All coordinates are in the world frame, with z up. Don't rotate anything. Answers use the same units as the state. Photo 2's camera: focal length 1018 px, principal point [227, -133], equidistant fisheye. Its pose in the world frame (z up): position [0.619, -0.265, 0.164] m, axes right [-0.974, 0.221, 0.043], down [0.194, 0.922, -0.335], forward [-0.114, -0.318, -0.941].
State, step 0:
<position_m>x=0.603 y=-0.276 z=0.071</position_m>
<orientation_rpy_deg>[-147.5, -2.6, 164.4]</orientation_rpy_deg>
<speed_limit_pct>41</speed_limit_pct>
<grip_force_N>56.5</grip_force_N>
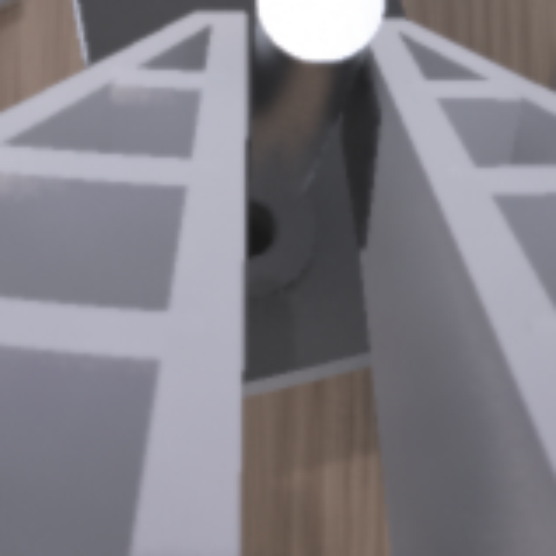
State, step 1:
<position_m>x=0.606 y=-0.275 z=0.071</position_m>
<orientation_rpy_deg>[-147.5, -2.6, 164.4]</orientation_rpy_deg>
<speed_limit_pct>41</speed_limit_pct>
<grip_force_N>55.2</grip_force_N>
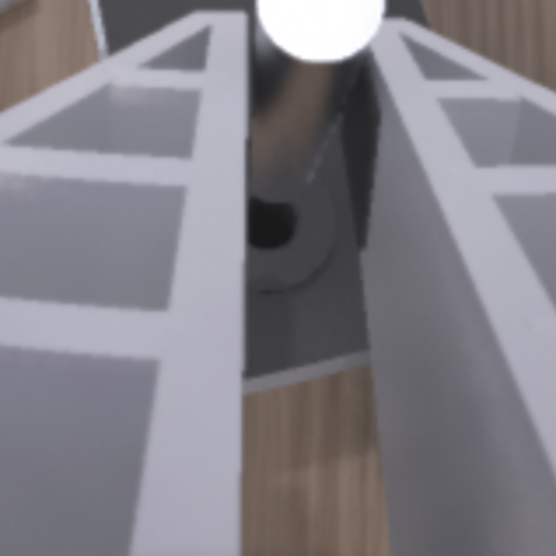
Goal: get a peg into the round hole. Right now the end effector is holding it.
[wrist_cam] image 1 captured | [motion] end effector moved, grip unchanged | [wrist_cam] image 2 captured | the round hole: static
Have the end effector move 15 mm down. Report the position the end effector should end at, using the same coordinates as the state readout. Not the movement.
x=0.606 y=-0.275 z=0.056
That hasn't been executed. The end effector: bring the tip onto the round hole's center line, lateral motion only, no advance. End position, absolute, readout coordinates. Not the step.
x=0.606 y=-0.274 z=0.071
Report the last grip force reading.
55.2 N
